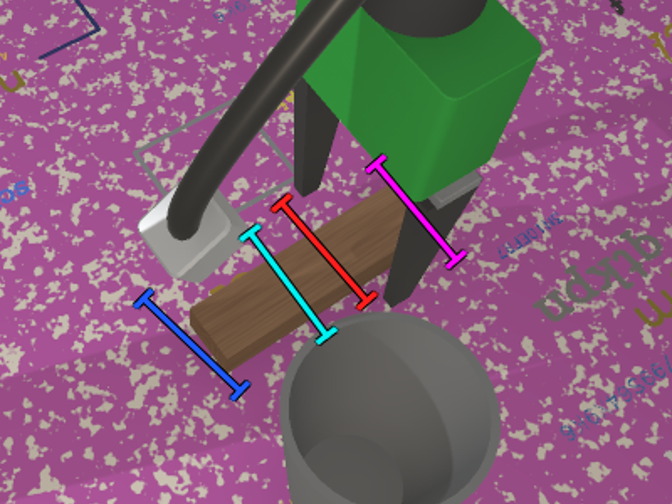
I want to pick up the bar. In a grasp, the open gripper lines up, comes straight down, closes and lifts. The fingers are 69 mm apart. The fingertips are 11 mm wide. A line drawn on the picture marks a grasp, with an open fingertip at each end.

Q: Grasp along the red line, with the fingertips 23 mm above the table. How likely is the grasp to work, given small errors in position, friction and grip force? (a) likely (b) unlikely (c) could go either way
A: b
